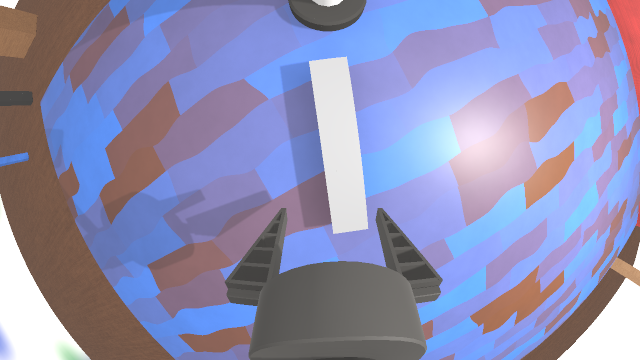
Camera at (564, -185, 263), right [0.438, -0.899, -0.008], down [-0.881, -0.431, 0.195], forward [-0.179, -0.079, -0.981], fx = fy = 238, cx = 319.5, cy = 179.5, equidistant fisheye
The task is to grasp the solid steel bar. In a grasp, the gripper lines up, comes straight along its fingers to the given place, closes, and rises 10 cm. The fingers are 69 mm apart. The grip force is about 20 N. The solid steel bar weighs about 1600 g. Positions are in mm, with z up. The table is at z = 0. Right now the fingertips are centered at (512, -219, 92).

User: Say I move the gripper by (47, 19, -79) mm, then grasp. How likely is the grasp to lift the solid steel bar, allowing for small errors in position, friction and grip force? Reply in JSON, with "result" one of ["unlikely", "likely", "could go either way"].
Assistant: {"result": "could go either way"}
